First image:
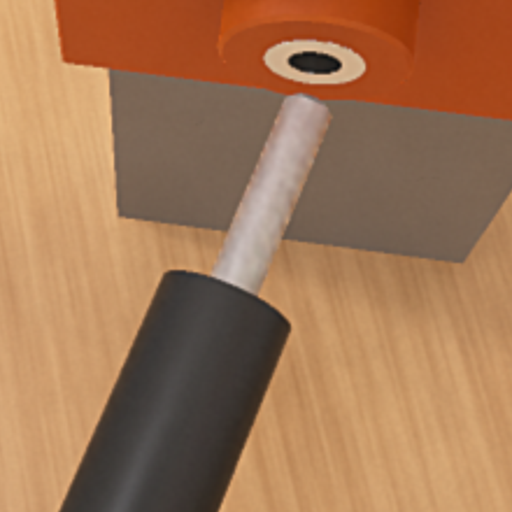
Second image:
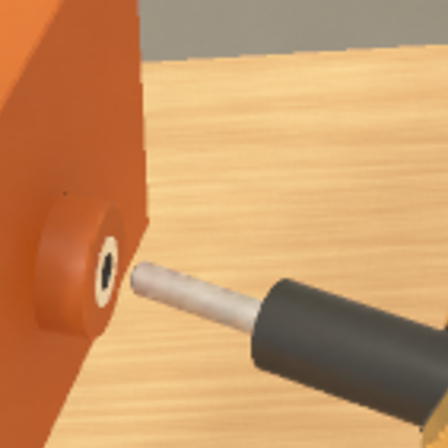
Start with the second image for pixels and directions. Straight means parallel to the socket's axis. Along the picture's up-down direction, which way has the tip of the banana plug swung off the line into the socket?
Upward
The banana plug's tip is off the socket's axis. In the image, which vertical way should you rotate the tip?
Down
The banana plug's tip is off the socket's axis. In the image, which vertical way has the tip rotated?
Up
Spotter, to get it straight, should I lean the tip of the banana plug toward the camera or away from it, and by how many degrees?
Toward the camera, 12.4°
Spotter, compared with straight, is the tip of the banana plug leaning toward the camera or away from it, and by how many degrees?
Away from the camera, 12.4°
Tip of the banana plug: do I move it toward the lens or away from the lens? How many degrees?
Toward the lens, 12.4°
